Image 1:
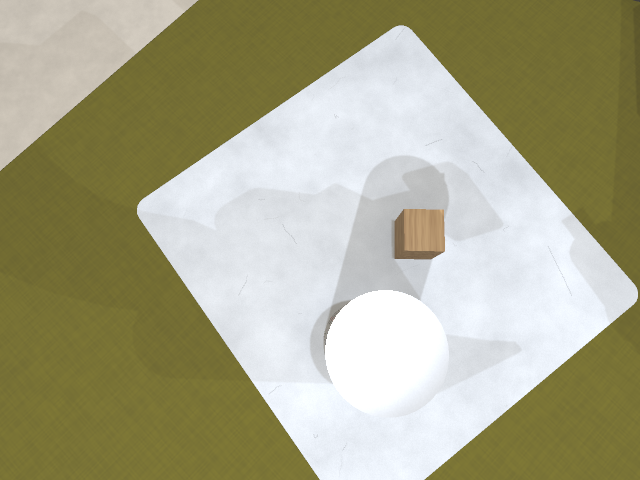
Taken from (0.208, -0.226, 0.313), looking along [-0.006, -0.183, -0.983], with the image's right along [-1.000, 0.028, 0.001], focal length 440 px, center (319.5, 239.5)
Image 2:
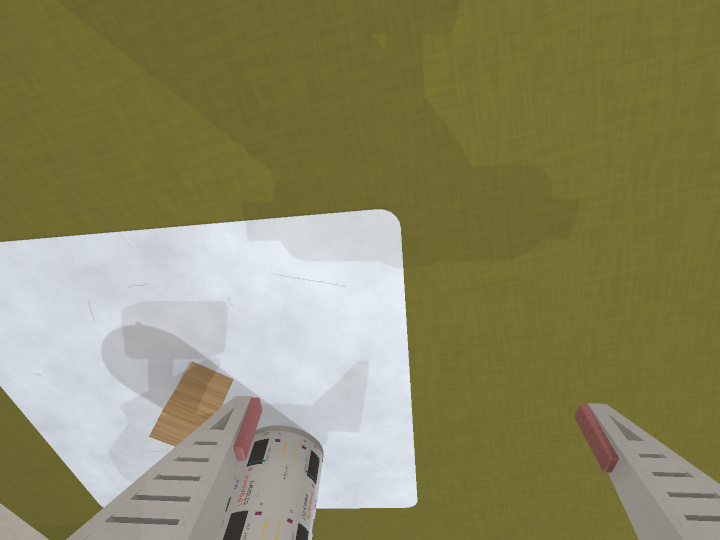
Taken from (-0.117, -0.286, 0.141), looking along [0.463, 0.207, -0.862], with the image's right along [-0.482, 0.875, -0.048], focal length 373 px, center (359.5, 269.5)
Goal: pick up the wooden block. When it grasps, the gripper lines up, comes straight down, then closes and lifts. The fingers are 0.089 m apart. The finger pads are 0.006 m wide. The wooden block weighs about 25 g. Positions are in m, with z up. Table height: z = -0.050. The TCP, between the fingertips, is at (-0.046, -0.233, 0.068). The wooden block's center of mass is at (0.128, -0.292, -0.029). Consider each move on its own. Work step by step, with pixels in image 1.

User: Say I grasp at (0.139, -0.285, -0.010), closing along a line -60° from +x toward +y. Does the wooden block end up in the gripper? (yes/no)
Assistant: Open fingertips: (376, 190) and (443, 290)
Their height above the table: 0.040 m
Way in: clear.
The fingers overlap it by 0.002 m from their tips.
They meet a corner or a slope.
That's too steep for friction to hold.
Answer: no

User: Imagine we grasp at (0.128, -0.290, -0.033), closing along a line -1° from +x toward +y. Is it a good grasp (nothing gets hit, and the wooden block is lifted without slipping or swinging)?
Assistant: Open fingertips: (361, 239) and (472, 238)
Their height above the table: 0.017 m
Way in: clear.
The fingers overlap it by 0.026 m from their tips.
Width at the pads: 0.029 m
Once gripped, the pads press on it head-on.
Weight: about 25 g
Center of mass: (418, 235), 0.002 m horizontally from the middle of where it's gripped
The pads can hold that.
Answer: Yes

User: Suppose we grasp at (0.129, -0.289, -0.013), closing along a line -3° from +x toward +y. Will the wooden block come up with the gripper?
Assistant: Open fingertips: (362, 233) and (479, 236)
Their height above the table: 0.037 m
Way in: clear.
The fingers overlap it by 0.006 m from their tips.
Width at the pads: 0.029 m
Once gripped, the pads press on it head-on.
Weight: about 25 g
Center of mass: (418, 235), 0.003 m horizontally from the middle of where it's gripped
The pads can hold that.
Answer: Yes

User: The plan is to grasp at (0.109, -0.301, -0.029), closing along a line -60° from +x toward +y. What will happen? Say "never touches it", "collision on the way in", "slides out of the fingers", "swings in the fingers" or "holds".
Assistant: Open fingertips: (409, 177) and (473, 270)
Their height above the table: 0.021 m
Way in: clear.
The fingers overlap it by 0.022 m from their tips.
They meet a corner or a slope.
That's too steep for friction to hold.
Answer: slides out of the fingers
